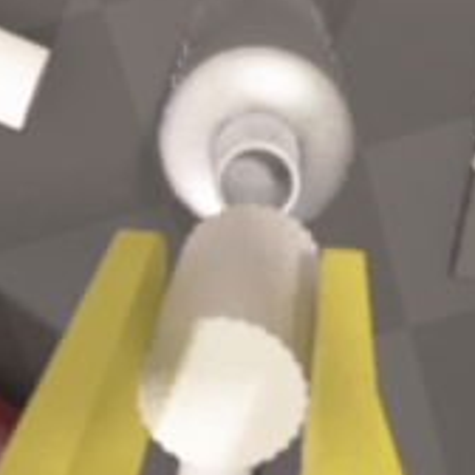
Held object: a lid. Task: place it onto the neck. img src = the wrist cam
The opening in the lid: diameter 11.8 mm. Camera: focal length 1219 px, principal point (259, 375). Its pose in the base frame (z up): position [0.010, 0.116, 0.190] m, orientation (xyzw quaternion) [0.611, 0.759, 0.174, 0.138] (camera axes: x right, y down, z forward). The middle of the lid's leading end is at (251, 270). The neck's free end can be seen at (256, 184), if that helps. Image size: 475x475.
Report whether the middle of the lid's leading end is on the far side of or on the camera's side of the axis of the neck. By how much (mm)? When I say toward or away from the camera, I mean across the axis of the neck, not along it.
3 mm to the far side
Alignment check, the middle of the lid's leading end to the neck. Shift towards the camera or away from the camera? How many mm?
3 mm towards
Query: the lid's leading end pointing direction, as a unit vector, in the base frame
[-0.06, 0.08, -0.99]
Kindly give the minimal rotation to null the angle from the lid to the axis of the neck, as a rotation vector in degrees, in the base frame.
[-5, -4, 0]
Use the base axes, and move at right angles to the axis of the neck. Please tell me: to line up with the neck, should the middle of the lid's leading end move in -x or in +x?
-x
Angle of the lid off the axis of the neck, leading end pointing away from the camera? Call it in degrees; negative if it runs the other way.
-3
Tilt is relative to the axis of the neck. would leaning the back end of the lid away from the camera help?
no
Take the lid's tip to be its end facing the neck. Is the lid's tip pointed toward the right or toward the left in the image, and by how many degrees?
Toward the right, 5°
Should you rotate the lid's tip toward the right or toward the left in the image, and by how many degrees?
Toward the left, 5°
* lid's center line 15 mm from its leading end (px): (236, 331)
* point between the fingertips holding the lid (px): (239, 307)
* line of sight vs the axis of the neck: 17 degrees
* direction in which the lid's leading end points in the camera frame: [0.09, -0.47, 0.88]
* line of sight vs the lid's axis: 24 degrees
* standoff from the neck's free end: 22 mm
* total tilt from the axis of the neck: 6 degrees
